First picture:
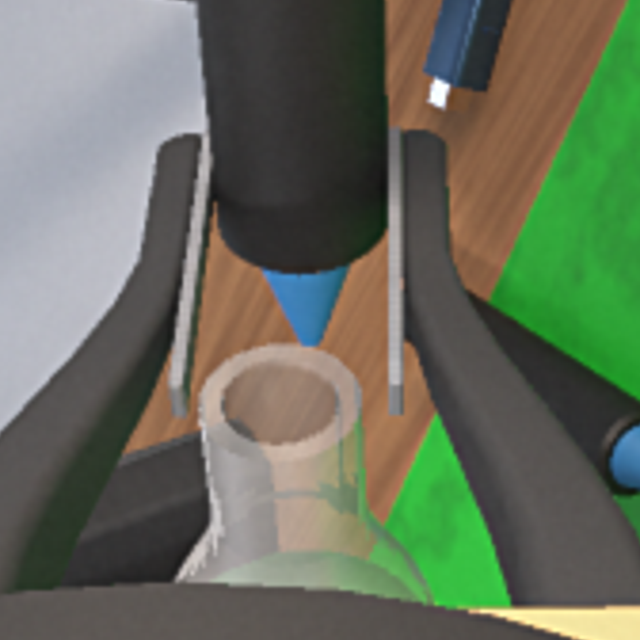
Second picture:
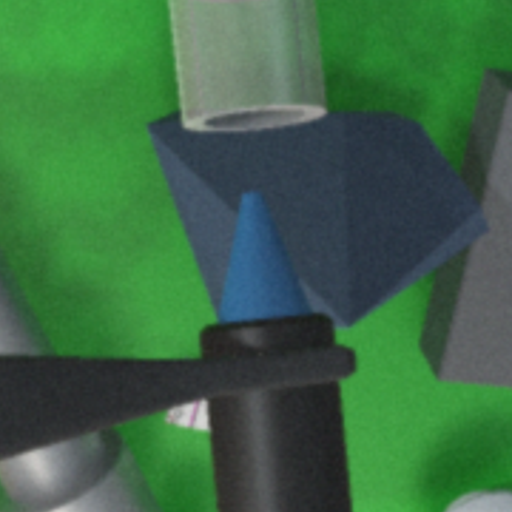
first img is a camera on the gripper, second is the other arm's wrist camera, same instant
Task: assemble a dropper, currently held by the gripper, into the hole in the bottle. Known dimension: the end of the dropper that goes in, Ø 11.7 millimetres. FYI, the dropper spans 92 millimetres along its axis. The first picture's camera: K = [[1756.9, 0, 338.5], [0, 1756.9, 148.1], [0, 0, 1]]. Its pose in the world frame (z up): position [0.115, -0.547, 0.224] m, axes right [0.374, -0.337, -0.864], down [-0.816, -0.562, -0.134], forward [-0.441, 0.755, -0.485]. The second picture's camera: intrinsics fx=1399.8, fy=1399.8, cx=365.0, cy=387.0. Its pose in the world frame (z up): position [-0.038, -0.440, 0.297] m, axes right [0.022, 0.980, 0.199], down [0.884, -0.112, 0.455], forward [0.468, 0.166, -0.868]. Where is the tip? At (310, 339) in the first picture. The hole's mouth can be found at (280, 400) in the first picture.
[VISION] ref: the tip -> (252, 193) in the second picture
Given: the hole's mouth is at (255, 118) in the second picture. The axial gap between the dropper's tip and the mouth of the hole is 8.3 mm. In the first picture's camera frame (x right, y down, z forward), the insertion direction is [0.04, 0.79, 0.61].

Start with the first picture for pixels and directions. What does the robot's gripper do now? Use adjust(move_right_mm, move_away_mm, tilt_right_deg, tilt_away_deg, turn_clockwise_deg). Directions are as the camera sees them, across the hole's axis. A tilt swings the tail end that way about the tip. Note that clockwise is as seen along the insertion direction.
adjust(-3.6, -0.1, 0, 0, 0)
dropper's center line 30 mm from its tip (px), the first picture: (296, 99)
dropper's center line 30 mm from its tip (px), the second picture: (278, 440)
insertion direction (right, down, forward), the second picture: [-0.11, -0.99, -0.04]
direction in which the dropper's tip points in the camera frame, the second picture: [-0.10, -0.99, -0.05]
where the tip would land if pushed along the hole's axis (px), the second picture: (244, 124)
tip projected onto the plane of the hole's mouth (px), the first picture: (314, 397)
